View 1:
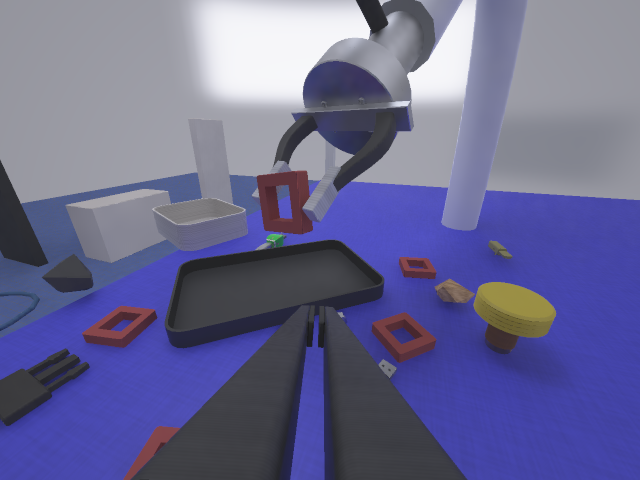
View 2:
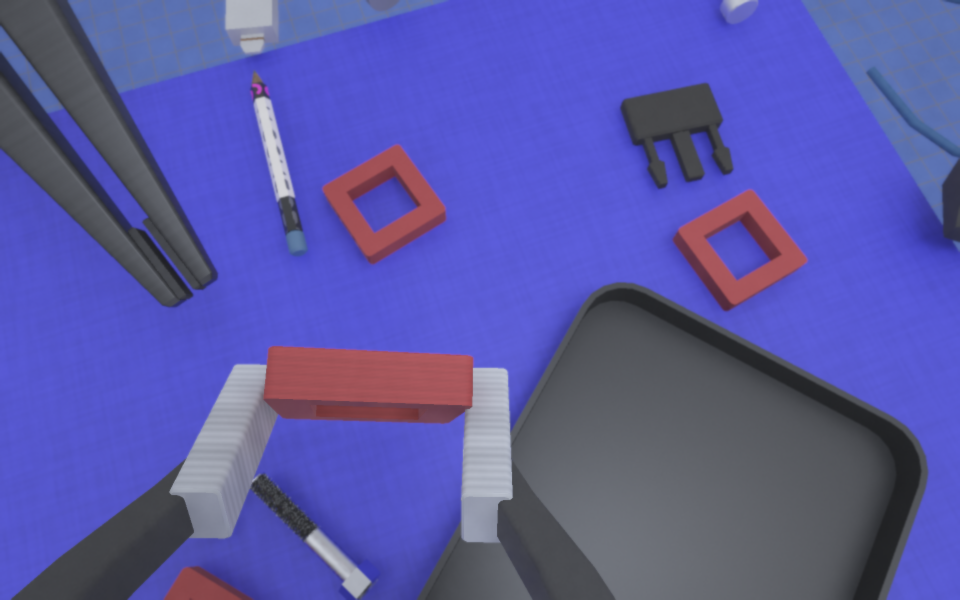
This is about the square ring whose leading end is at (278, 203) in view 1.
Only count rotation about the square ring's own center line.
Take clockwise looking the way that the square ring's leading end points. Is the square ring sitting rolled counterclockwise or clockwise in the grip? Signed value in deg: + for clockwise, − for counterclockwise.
+10

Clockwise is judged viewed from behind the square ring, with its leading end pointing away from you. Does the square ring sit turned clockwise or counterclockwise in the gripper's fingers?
Clockwise

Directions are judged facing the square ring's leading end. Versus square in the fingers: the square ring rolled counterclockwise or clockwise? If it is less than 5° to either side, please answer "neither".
Counterclockwise
